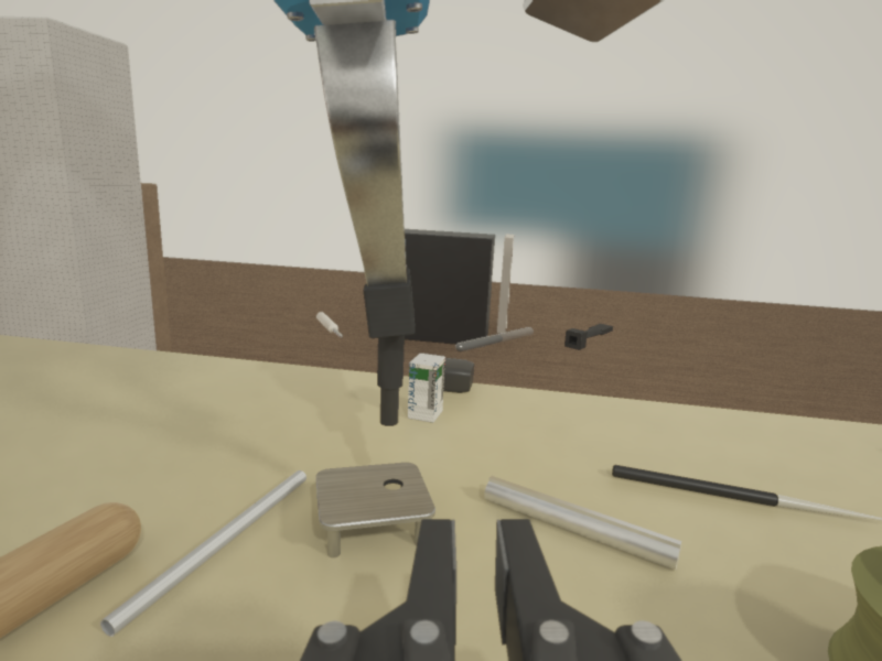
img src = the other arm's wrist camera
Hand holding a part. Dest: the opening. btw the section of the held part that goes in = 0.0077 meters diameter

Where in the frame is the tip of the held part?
[389, 423]

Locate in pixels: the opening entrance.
[393, 484]

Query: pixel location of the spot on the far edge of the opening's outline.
[393, 478]

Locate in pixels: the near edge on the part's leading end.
[388, 426]

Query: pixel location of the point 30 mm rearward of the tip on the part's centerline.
[390, 352]

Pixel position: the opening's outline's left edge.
[383, 484]

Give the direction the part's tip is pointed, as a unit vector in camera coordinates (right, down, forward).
[-0.05, 0.97, 0.22]

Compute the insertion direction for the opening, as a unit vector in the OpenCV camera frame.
[-0.05, 0.96, 0.27]

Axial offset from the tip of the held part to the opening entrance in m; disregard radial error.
0.0285 m

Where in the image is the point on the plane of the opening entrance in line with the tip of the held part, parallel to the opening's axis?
[387, 484]
